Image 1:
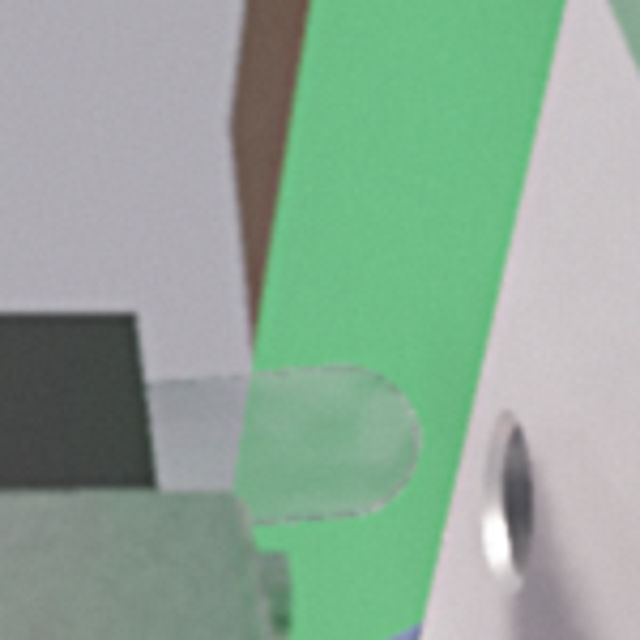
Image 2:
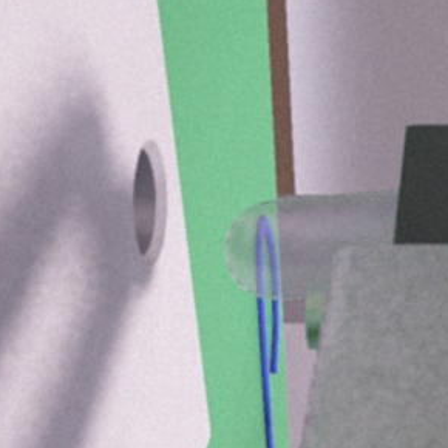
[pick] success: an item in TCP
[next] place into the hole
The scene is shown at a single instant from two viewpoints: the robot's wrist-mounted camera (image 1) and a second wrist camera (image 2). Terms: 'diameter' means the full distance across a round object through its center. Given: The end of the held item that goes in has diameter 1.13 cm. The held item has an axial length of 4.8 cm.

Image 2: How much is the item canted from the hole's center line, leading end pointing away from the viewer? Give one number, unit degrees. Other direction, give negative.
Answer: 3
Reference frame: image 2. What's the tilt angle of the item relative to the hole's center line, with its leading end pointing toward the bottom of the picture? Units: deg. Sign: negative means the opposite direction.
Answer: 5
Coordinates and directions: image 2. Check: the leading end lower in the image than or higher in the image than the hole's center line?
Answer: lower
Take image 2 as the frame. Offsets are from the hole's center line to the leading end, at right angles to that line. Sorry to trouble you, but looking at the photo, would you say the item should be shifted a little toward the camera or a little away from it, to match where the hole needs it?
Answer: toward
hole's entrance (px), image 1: (507, 501)
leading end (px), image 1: (417, 434)
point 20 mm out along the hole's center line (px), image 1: (244, 503)
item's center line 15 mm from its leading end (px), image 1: (213, 452)
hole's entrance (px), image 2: (151, 202)
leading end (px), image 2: (227, 254)
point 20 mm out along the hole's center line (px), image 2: (331, 200)
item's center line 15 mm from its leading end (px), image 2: (357, 242)
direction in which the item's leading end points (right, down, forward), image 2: [-0.99, 0.09, 0.07]
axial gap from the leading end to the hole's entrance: 0.78 cm
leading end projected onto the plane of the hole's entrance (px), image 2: (159, 254)
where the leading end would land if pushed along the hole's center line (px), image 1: (522, 433)
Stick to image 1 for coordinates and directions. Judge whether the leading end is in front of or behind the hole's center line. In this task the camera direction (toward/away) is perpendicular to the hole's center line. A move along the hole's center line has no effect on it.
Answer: in front
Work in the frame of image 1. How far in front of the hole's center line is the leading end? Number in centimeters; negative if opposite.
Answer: 0.46
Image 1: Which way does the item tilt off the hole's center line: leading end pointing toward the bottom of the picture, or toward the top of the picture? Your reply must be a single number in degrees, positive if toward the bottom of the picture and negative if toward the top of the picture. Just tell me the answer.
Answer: -5
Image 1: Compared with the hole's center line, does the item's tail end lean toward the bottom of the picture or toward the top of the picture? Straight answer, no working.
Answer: down
